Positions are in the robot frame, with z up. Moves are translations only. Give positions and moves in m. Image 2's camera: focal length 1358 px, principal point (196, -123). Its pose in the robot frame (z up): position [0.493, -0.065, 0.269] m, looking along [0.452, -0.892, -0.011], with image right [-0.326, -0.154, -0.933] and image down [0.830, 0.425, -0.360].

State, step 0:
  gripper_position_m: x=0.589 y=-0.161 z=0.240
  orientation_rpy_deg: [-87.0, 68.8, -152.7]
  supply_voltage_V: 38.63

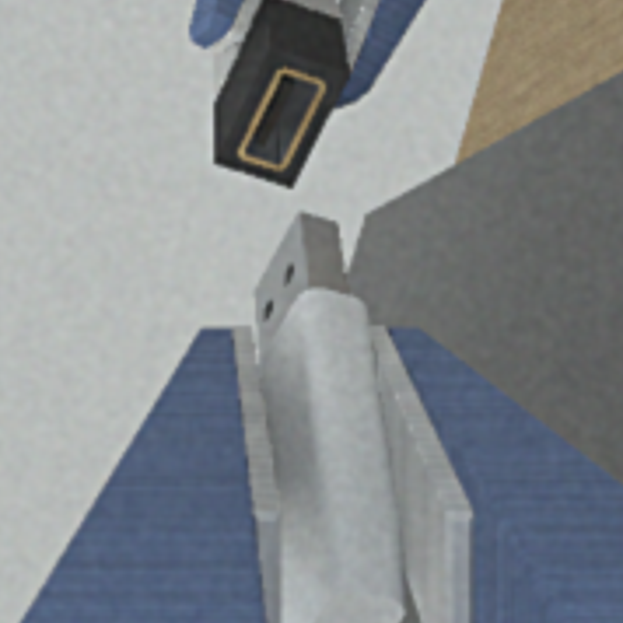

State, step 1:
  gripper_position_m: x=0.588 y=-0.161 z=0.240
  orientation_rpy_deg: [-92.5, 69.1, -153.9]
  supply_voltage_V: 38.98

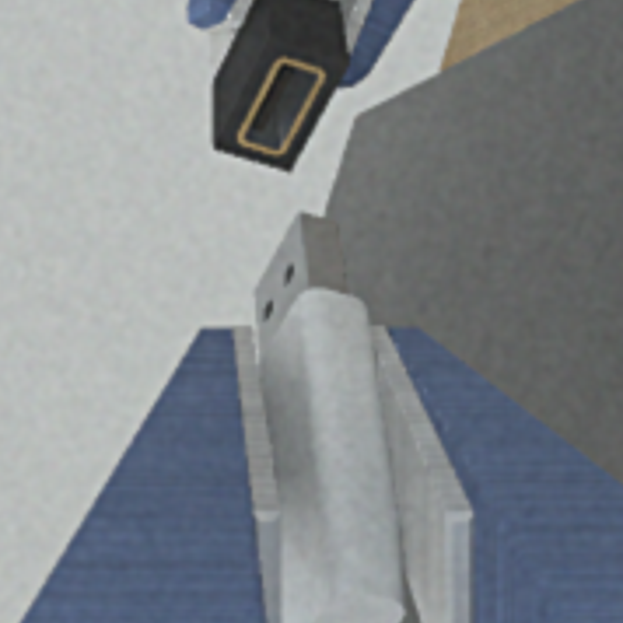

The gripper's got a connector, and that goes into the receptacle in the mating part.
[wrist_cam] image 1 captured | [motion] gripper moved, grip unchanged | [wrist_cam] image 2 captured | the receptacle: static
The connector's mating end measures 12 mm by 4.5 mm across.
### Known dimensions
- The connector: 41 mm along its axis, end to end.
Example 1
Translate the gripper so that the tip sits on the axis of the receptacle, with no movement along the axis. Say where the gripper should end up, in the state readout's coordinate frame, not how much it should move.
x=0.588 y=-0.161 z=0.240

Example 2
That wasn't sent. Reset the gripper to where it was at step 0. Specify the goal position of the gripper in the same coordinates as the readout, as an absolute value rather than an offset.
x=0.589 y=-0.161 z=0.240
